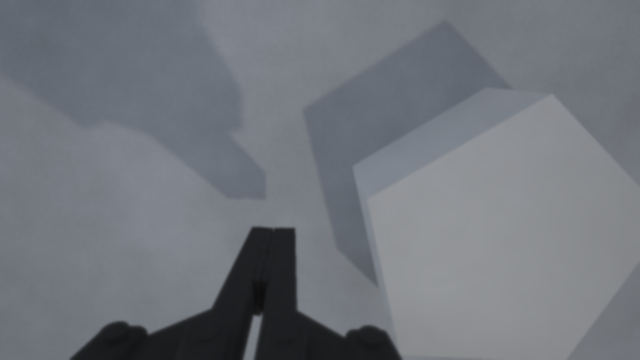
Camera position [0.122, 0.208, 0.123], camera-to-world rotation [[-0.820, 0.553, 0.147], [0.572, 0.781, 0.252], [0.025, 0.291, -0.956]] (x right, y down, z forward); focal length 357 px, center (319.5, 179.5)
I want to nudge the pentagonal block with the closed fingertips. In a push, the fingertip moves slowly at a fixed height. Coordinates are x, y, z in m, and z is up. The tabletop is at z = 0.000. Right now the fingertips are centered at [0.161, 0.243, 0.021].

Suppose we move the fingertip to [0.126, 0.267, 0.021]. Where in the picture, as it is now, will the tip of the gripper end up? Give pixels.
[408, 240]

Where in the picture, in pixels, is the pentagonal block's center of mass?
[481, 229]

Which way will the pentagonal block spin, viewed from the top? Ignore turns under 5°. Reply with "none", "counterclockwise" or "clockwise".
none
